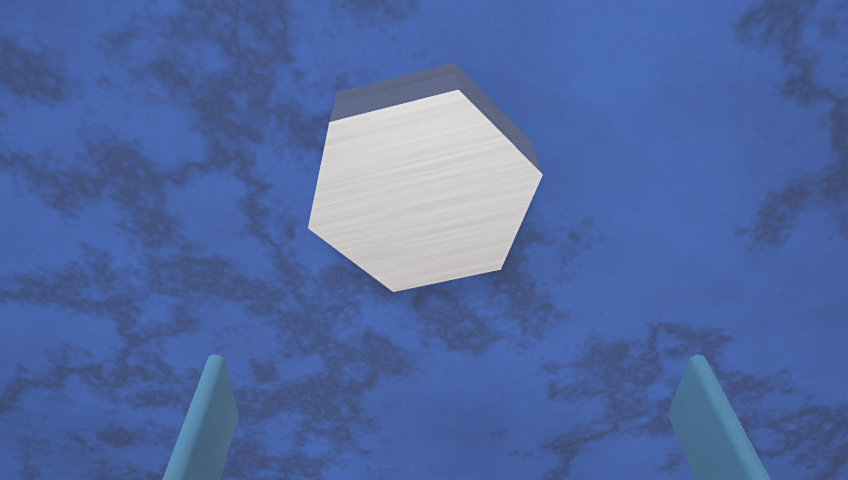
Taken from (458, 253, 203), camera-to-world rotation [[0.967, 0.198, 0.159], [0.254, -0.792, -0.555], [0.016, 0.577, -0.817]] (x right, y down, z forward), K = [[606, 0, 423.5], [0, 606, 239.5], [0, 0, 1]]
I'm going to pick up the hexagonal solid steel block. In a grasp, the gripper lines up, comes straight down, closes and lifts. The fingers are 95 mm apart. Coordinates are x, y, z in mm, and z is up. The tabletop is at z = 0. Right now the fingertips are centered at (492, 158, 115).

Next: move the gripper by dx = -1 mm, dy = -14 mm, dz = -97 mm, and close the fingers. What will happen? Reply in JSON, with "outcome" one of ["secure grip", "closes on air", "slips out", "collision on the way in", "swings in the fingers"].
{"outcome": "slips out"}
